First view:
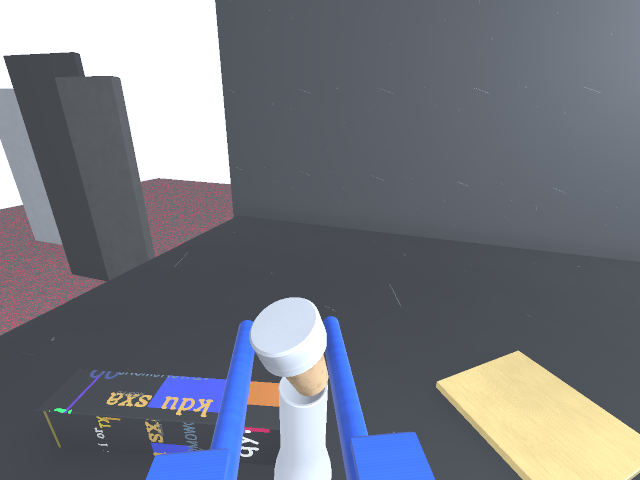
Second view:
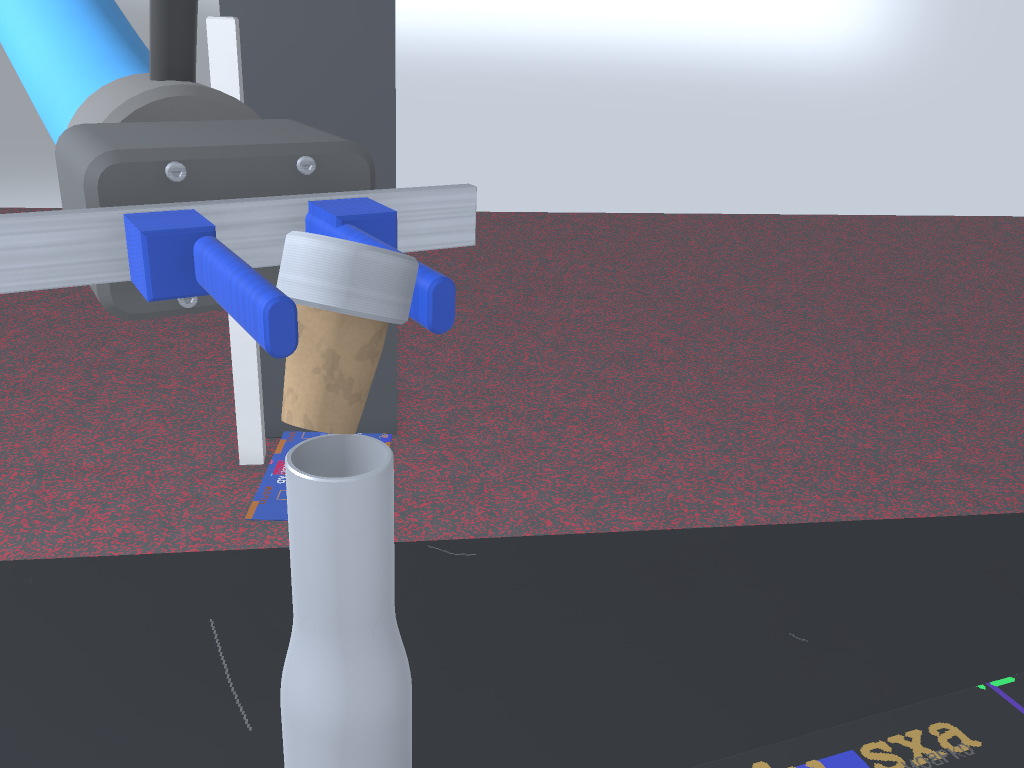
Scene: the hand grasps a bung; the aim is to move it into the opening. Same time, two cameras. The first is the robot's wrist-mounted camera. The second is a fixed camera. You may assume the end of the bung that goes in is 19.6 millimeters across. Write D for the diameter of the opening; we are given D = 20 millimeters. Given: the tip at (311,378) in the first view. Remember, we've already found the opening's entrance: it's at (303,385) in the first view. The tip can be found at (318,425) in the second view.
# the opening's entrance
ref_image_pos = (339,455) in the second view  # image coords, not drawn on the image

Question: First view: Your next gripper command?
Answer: Swing the bung's back end 17° right and 12° to the far side, pivoting on its tip. Move the bung 3.6 mm left and 2.3 mm to the far side. Then push it straight in.

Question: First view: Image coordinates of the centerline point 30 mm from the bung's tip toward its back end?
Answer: (290,336)

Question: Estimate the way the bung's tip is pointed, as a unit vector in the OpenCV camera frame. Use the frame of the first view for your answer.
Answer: [0.26, 0.80, 0.54]

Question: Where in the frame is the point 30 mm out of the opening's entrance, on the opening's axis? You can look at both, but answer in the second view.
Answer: (335,319)

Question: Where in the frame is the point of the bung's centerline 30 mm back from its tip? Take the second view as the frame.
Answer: (346,284)

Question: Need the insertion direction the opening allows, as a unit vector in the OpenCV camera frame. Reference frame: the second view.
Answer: [-0.04, 0.93, 0.38]

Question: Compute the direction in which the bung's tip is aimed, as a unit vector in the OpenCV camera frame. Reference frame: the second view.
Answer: [-0.20, 0.98, 0.06]

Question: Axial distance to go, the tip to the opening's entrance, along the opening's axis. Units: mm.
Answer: 6.4 mm

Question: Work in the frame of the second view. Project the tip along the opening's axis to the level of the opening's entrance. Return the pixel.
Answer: (319,453)

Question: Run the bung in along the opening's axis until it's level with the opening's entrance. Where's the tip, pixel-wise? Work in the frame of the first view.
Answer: (311,389)

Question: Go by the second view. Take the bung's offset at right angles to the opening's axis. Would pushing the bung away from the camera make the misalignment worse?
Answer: Yes
